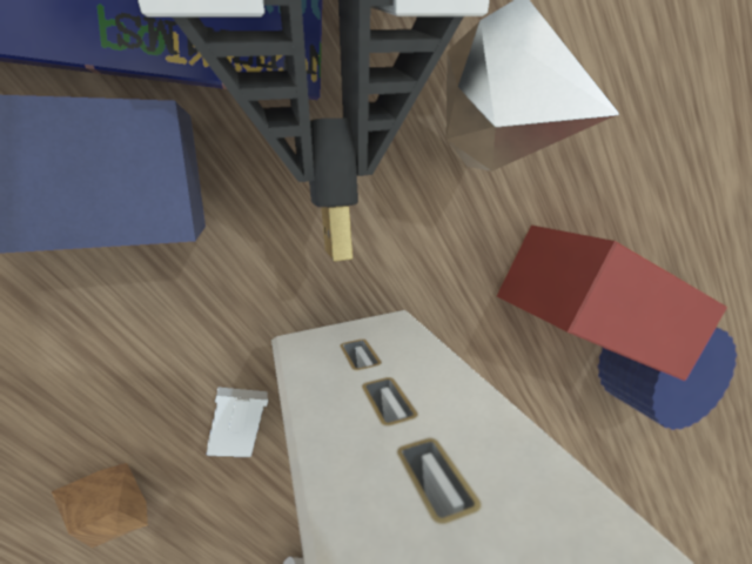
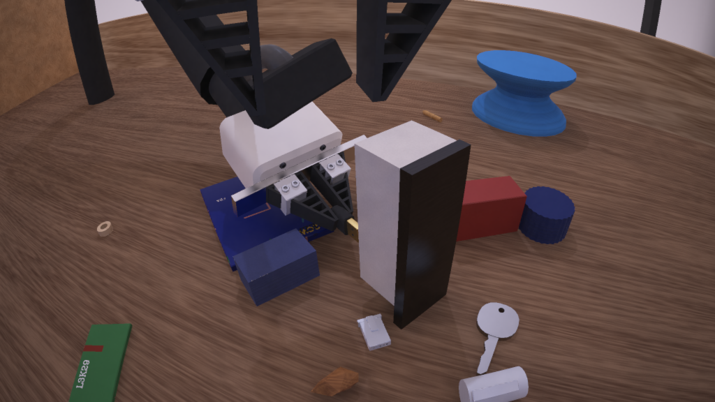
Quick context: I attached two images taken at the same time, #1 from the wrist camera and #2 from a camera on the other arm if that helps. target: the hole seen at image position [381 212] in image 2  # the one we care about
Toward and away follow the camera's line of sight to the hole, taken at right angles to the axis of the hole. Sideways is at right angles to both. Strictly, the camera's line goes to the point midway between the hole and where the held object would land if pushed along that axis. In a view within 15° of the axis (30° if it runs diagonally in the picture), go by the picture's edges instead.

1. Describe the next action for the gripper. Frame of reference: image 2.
Shift the held object 18.6 mm toward the top of the picture and 24.3 mm nearer to the camera. Then guide it straight in.

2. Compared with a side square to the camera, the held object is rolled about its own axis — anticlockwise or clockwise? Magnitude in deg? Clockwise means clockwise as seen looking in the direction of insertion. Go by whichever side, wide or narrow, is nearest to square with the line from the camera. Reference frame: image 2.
32° anticlockwise

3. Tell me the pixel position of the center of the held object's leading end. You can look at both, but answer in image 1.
(338, 255)

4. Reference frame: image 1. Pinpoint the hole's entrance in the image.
(388, 399)

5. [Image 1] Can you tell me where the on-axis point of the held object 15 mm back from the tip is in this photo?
(332, 190)

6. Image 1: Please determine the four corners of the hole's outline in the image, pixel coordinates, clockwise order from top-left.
(364, 385), (389, 378), (414, 415), (386, 423)

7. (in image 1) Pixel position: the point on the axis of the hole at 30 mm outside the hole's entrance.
(373, 236)

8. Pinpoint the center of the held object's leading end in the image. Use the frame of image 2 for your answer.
(360, 234)

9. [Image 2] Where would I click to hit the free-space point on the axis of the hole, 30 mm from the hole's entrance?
(349, 190)

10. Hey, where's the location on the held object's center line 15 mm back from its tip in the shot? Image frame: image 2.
(347, 223)

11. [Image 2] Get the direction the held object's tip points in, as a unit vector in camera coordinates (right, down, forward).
[0.61, 0.46, -0.65]

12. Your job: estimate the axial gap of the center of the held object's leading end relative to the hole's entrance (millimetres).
20.6

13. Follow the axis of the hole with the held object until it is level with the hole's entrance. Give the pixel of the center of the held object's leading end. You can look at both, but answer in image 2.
(381, 251)

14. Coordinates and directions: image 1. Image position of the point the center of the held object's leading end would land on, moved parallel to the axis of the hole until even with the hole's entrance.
(347, 334)

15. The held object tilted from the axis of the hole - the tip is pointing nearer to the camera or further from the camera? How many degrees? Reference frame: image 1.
1° nearer

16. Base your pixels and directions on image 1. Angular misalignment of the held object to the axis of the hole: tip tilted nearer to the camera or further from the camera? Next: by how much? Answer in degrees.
1° nearer

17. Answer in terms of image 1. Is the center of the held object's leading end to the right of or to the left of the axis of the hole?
Left
